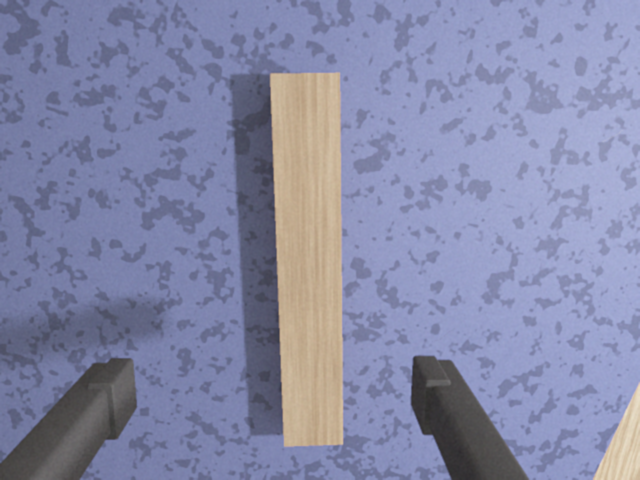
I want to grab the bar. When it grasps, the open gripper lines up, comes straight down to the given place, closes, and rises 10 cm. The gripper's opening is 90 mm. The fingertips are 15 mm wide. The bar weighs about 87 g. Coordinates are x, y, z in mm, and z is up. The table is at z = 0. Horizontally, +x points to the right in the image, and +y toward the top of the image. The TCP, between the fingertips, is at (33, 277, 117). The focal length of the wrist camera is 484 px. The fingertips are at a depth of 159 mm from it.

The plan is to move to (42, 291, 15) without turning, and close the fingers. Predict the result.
It's held firmly, and lifts cleanly.
